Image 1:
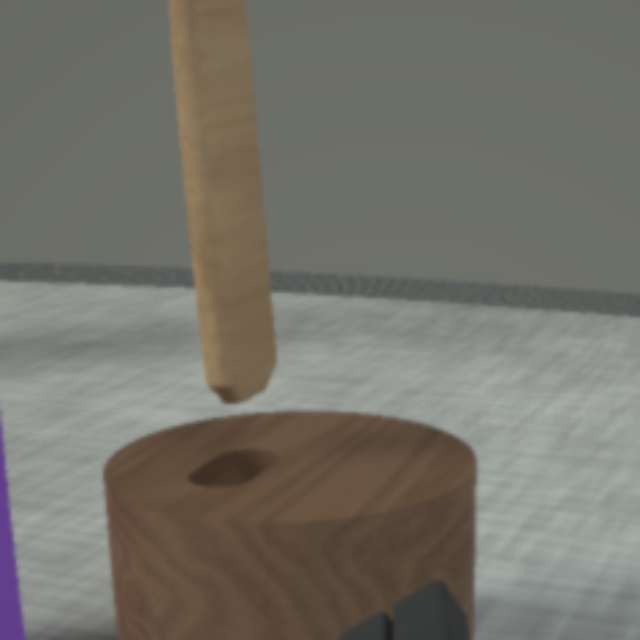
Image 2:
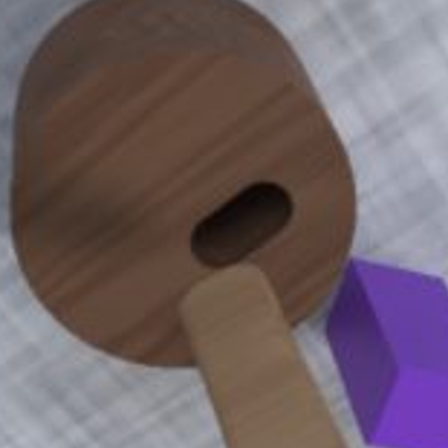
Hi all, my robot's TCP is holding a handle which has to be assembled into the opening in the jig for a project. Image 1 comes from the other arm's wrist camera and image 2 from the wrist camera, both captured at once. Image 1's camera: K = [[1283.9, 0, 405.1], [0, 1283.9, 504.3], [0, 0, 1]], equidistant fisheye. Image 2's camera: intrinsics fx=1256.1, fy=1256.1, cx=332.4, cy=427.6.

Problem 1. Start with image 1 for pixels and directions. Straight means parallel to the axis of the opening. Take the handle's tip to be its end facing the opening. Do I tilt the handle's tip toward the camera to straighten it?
Yes.
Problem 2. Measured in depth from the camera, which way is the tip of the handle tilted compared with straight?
Away from the camera
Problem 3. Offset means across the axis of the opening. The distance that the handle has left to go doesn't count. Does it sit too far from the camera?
Yes.
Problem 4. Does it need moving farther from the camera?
No.
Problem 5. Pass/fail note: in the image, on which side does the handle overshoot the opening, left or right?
Right
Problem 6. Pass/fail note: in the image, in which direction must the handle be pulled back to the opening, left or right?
Left
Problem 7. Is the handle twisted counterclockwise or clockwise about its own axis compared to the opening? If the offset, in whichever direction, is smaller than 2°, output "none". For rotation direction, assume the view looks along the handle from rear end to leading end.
Clockwise
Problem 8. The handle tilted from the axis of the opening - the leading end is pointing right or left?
Right
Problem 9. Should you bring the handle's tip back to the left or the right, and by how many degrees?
The left, 4°
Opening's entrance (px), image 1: (234, 467)
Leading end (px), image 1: (244, 395)
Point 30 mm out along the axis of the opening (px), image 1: (227, 281)
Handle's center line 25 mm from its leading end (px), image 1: (229, 245)
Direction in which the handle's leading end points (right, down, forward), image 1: [0.06, 0.92, 0.38]
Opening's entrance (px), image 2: (241, 226)
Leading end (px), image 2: (216, 284)
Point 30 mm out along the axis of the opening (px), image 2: (266, 308)
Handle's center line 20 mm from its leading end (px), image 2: (240, 340)
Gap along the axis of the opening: 9.7 mm
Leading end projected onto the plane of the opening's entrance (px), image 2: (210, 258)
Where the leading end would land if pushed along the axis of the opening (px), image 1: (247, 452)
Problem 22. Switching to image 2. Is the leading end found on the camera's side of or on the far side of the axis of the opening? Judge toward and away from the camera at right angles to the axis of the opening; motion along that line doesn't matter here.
Far side
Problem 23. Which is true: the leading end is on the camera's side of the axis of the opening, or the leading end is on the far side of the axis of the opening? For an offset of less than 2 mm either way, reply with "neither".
Far side
